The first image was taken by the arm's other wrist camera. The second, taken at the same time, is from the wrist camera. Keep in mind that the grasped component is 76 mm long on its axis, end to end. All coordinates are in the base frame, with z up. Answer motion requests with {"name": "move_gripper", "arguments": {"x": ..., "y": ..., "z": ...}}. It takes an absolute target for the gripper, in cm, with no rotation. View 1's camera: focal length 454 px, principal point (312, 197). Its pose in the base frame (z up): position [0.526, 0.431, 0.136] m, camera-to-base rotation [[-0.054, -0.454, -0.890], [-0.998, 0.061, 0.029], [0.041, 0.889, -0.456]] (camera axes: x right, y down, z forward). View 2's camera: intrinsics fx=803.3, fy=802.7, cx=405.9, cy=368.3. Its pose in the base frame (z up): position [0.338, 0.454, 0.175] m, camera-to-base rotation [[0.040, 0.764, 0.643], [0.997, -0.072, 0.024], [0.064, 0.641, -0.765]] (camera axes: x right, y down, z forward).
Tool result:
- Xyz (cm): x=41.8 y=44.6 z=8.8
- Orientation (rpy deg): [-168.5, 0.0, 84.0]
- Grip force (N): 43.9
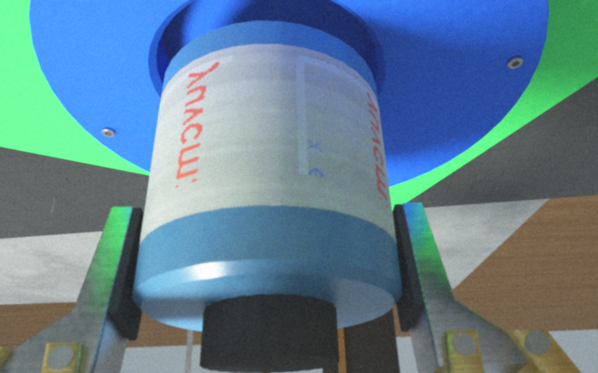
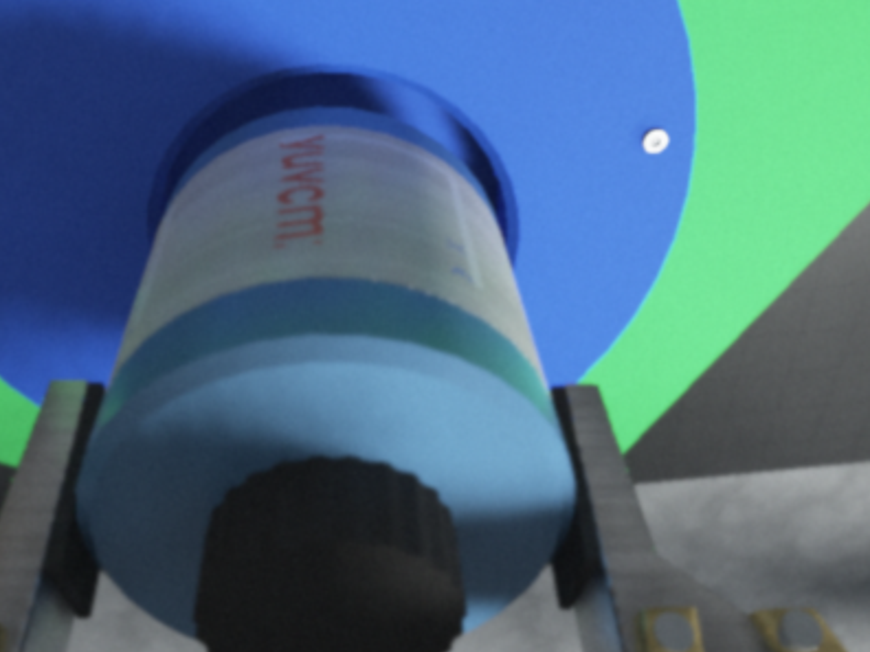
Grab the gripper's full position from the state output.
x=41.8 y=44.6 z=8.8
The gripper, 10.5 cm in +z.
{"name": "move_gripper", "arguments": {"x": 41.8, "y": 44.6, "z": 19.3}}
